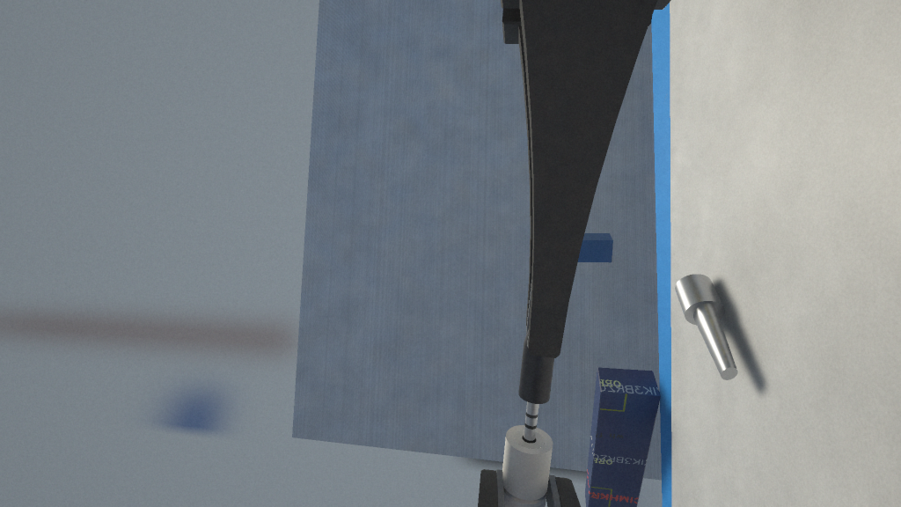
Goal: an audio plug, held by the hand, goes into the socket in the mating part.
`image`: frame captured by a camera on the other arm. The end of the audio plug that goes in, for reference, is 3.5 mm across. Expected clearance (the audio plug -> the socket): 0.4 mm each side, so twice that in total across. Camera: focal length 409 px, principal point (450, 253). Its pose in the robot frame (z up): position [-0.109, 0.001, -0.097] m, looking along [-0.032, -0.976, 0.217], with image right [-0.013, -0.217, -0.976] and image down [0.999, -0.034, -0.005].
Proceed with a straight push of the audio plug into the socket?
Yes. It's lined up and straight, so push it straight in.

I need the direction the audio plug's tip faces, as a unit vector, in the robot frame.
[0.98, -0.20, 0.10]

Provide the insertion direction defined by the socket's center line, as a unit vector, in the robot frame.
[0.98, -0.20, 0.10]

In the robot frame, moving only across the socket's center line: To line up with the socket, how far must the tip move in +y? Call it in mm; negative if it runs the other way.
0.0
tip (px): (529, 438)
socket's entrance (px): (529, 438)
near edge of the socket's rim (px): (528, 443)
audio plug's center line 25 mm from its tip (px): (537, 360)
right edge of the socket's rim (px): (536, 440)
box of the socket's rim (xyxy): [521, 434, 536, 443]

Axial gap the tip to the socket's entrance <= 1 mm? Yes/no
yes
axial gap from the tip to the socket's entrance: 0.2 mm
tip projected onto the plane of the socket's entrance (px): (529, 438)
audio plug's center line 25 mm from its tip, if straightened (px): (537, 360)
